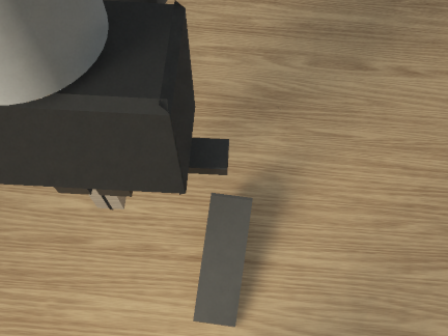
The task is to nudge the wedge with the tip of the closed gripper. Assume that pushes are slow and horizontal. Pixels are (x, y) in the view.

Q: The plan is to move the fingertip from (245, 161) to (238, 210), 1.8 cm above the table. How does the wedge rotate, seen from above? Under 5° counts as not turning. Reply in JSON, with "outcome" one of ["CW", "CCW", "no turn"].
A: {"outcome": "no turn"}
